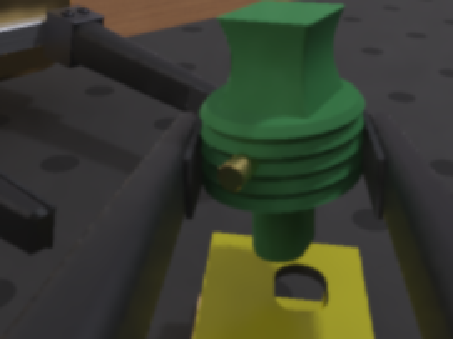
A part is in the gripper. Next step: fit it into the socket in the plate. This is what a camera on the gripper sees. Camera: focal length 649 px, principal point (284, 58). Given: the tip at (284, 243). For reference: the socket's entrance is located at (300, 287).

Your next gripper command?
Tilt the part's rear end 7° to the right and 4° nearer to the camera, pivoting on its tip. Roll it 21° anticlockwise, as seen from its rear end. Move the part 5.3 mm to the right and 1.3 mm further from the camera. Then push it straight in.
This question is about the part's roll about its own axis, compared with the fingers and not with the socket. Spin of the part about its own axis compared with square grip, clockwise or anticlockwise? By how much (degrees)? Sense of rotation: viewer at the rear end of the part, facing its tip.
Clockwise, 21°
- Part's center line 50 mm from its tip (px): (284, 26)
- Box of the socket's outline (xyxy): [273, 263, 328, 313]
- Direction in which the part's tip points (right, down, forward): [0.00, 0.97, 0.24]
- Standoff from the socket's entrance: 11.9 mm
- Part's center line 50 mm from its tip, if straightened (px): (314, 32)
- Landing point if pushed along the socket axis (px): (277, 286)
